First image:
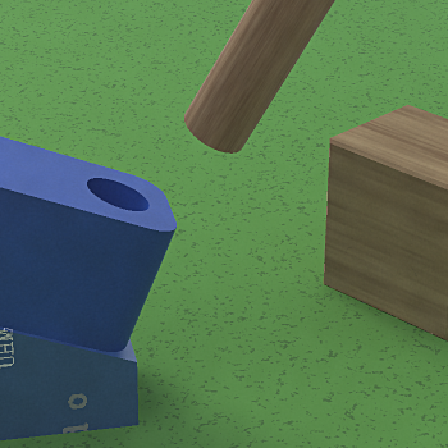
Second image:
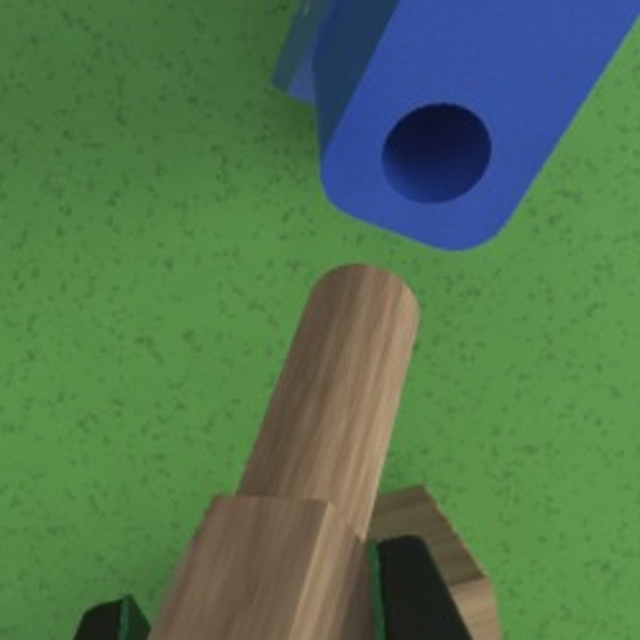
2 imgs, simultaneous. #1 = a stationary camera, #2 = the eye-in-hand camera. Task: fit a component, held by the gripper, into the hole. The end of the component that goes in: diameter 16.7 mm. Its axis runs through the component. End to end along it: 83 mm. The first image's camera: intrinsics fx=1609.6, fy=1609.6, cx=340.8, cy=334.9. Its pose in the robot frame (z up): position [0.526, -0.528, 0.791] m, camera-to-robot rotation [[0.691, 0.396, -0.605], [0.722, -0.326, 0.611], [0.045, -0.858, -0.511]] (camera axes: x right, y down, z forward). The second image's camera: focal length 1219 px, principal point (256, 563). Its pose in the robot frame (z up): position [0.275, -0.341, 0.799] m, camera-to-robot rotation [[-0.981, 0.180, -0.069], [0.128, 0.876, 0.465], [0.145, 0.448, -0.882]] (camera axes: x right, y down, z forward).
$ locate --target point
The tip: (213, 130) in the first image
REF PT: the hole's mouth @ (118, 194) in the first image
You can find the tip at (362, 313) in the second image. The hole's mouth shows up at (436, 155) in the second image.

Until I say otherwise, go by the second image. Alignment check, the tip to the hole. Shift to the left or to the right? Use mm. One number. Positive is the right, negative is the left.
14.4
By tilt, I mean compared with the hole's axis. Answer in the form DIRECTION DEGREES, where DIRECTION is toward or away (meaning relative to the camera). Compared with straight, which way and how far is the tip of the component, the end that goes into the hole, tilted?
away 4.9
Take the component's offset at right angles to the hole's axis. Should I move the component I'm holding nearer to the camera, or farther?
I should move it nearer.
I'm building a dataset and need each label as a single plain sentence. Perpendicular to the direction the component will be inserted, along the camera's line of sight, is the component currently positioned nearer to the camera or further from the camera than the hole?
It is positioned further from the camera.
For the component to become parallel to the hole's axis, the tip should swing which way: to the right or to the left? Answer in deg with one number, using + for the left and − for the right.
12.7
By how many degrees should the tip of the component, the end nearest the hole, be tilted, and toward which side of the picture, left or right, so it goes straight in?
12.7° to the left
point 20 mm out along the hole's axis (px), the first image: (145, 125)
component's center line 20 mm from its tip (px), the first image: (251, 69)
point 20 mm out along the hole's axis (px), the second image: (450, 225)
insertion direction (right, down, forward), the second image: [0.00, -0.73, 0.68]
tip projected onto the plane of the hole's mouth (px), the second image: (352, 215)
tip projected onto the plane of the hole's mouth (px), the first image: (175, 222)
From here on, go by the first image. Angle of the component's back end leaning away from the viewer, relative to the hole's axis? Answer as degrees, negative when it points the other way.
-11.5
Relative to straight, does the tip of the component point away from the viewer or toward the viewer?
away
